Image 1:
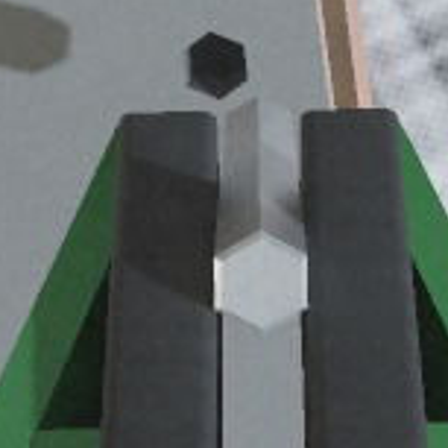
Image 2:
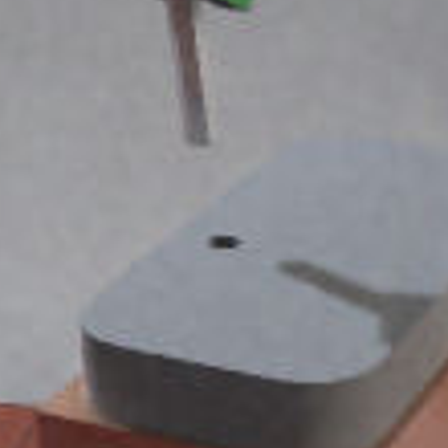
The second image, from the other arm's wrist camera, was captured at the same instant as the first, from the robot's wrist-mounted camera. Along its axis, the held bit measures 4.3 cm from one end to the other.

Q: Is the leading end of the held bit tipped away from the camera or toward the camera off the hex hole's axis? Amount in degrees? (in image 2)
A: Away, 4 deg

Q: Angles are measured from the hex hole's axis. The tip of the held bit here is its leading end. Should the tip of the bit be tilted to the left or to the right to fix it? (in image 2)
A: The tip should be tilted to the left.

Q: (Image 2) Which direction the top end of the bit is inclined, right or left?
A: It is inclined to the left.

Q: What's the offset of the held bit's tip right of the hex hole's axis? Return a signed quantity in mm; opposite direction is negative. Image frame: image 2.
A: -2.9

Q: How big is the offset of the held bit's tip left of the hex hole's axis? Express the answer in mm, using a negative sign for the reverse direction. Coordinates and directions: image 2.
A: 2.9

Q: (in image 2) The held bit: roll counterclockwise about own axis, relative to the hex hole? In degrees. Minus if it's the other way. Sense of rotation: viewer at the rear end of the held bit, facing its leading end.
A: -7

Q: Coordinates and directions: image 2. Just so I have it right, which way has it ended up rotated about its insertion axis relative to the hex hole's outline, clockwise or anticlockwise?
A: Clockwise

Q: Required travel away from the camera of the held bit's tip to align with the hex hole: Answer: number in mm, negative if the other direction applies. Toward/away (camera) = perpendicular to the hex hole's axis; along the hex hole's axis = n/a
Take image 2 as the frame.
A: -3.1

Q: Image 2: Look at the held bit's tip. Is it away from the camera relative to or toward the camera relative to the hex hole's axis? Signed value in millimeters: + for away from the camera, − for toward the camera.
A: 3.1
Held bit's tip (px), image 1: x=258, y=131
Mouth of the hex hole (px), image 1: x=215, y=66
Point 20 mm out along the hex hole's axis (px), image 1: x=199, y=135
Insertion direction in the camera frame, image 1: [0.04, -0.26, 0.96]
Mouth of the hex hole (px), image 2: x=223, y=242
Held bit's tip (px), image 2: x=202, y=141
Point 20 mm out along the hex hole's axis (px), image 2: x=220, y=124
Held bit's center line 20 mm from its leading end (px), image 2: x=186, y=22
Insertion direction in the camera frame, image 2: [0.00, 0.89, 0.45]
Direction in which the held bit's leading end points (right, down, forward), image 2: [0.09, 0.86, 0.51]
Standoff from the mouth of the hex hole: 16.1 mm
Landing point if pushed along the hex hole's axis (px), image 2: x=205, y=235
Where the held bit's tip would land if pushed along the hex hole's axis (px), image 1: x=265, y=76
